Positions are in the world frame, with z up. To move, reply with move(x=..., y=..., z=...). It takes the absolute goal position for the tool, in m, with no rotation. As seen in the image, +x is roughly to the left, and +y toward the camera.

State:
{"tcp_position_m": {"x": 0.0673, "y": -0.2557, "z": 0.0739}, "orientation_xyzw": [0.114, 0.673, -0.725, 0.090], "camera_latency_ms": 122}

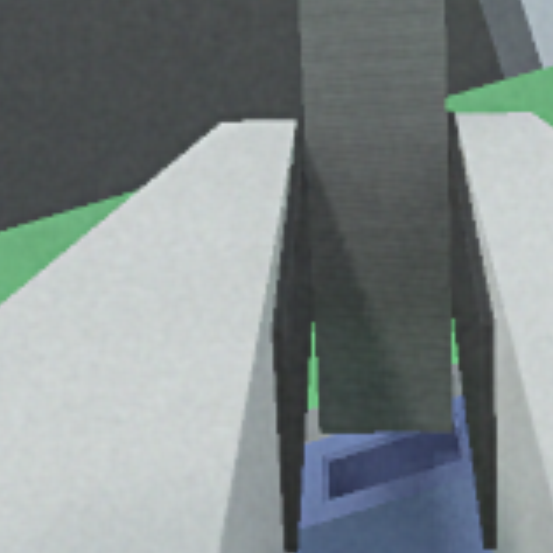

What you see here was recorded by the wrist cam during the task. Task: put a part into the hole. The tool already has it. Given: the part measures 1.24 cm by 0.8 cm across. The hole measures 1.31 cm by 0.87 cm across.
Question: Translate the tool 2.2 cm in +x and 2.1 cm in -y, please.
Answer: move(x=0.0893, y=-0.2767, z=0.0739)
